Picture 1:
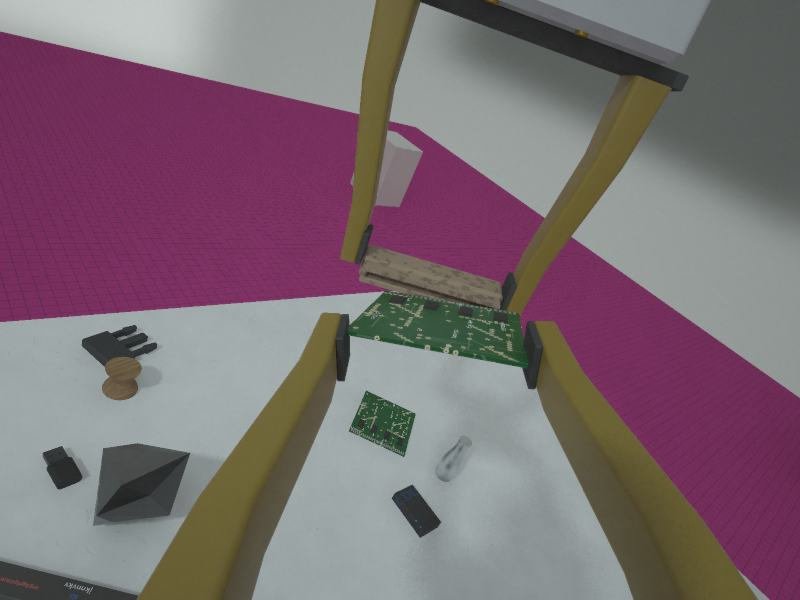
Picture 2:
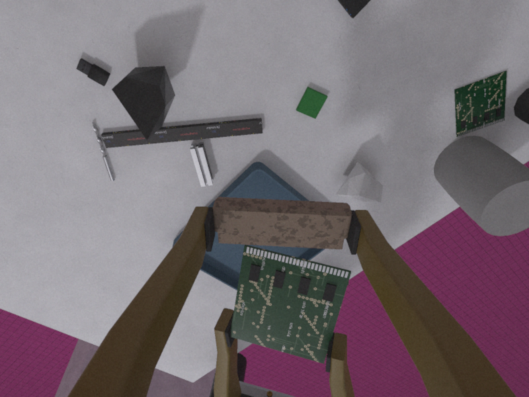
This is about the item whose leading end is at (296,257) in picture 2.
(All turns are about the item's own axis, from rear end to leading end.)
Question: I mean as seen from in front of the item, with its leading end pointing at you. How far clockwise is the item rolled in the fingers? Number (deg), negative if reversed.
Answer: -6
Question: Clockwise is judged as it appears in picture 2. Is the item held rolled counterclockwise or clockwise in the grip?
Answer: Counterclockwise
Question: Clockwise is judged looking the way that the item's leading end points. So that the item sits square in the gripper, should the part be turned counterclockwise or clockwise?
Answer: Counterclockwise
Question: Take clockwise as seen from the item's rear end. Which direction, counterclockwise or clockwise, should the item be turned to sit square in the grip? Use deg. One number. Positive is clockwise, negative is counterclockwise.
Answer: -6
